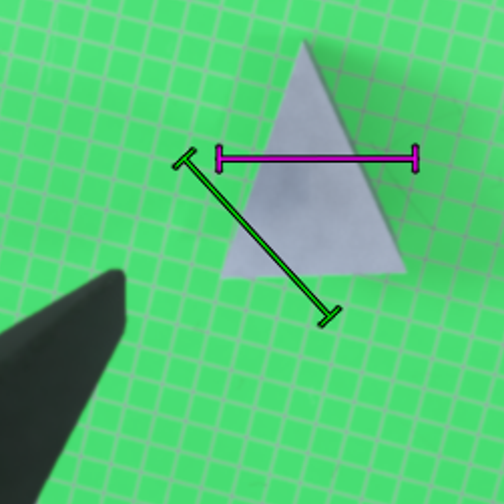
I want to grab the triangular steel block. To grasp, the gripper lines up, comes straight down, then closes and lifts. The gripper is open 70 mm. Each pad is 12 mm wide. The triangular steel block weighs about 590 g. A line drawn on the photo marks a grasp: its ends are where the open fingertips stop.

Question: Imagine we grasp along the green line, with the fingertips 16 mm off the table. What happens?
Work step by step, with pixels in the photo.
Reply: Open fingertips: (184, 158) and (329, 316)
Way in: clear.
The fingers overlap it by 25 mm from their tips.
They meet a corner or a slope.
That's too steep for friction to hold.
Answer: It slips out as the fingers close.
